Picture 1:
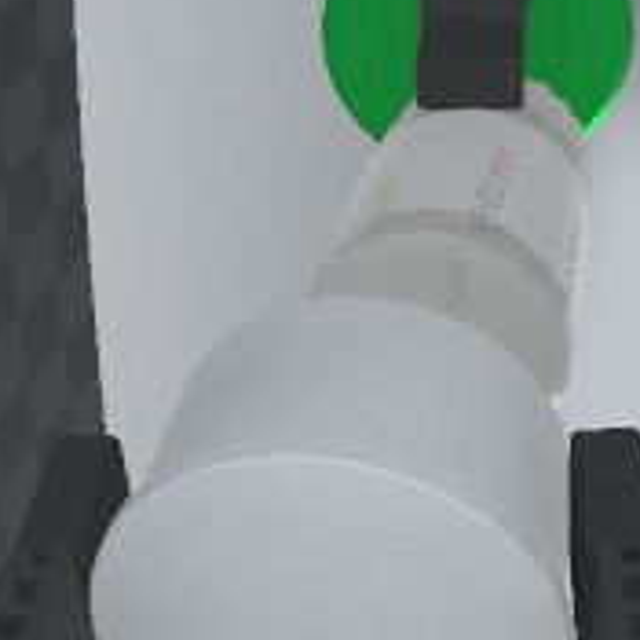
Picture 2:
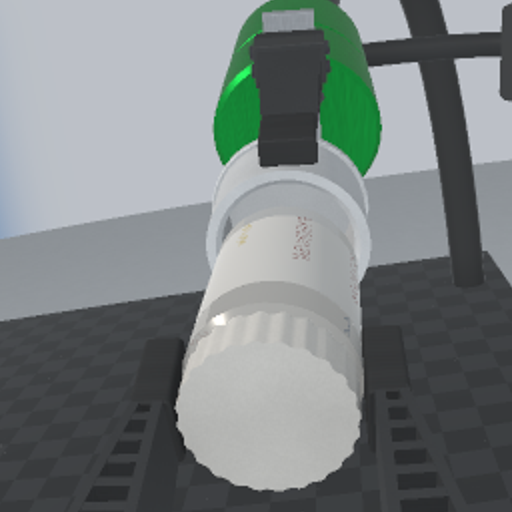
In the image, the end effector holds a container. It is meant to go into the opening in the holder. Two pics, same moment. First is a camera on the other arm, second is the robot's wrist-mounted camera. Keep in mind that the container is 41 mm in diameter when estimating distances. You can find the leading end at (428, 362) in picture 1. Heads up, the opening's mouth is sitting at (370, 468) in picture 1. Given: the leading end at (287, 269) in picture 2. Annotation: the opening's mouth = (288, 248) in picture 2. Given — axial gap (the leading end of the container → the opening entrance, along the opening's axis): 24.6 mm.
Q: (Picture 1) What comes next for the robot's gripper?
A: Swing the container's back end 3° left, pivoting on its leading end. Shift the container 4.7 mm left and 1.8 mm away from the camera. Then guide it straight in.
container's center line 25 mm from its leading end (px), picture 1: (453, 281)
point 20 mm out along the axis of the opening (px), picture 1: (390, 383)
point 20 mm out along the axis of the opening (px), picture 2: (286, 277)
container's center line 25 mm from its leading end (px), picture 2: (281, 311)
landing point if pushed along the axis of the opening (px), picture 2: (289, 234)
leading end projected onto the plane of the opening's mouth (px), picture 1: (406, 466)

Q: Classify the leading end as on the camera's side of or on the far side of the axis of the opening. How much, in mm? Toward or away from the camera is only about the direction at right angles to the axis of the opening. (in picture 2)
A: 5.0 mm to the camera's side

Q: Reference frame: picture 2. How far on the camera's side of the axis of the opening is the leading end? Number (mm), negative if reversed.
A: 5.0
